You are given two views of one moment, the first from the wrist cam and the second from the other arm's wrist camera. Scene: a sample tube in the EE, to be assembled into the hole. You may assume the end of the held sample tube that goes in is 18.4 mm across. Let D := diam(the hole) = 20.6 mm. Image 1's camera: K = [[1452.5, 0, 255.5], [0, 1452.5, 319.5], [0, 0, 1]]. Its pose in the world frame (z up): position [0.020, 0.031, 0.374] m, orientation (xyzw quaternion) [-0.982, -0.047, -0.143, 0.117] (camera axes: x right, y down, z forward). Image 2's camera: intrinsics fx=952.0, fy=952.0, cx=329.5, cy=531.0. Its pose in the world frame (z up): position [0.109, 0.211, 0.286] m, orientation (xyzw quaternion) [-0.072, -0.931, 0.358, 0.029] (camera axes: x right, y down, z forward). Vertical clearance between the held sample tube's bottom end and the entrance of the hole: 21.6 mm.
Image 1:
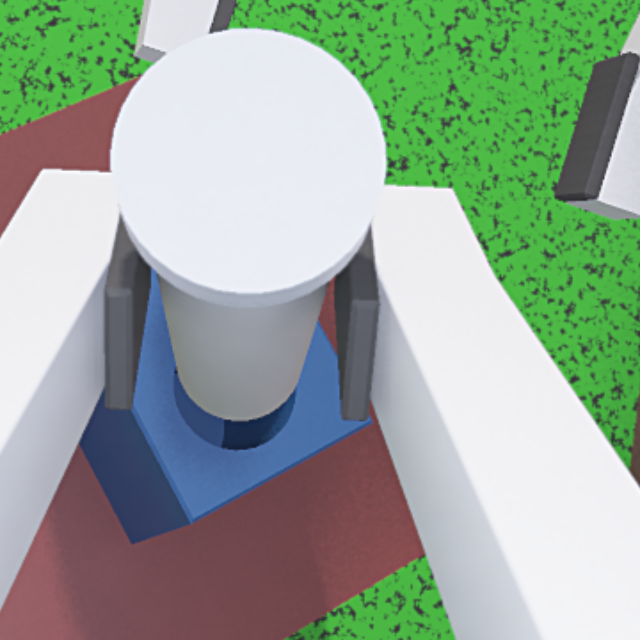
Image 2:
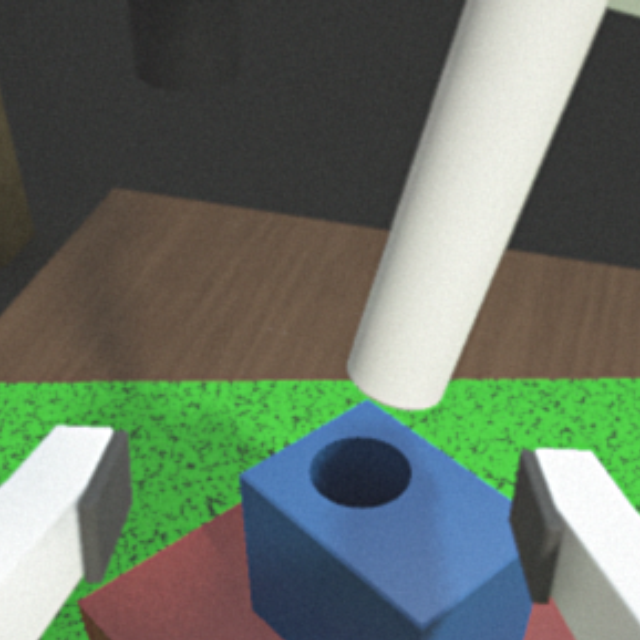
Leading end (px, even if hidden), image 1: (239, 358)
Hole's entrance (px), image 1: (235, 386)
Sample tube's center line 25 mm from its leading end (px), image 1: (240, 326)
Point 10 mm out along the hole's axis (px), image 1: (253, 375)
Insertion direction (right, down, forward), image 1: [-0.29, 0.22, 0.93]
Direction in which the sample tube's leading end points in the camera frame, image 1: [-0.02, 0.19, 0.98]
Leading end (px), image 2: (393, 382)
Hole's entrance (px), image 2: (360, 471)
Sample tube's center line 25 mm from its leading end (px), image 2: (439, 260)
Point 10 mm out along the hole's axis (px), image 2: (361, 434)
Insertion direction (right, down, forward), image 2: [0.00, 0.67, 0.74]
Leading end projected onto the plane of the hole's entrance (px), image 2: (387, 467)
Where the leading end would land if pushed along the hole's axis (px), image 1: (201, 384)
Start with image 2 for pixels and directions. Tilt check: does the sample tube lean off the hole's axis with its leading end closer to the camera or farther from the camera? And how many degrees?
6.5 deg closer
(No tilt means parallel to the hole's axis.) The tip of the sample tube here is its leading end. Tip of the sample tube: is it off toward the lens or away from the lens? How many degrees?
Toward the lens, 6.5°
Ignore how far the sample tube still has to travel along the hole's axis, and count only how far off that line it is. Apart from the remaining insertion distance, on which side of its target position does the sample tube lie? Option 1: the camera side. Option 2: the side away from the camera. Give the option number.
2
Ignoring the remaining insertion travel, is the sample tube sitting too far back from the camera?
Yes.
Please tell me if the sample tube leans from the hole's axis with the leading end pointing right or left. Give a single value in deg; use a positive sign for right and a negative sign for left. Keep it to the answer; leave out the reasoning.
-14.6
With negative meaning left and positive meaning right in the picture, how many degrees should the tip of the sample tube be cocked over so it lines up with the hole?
14.6°
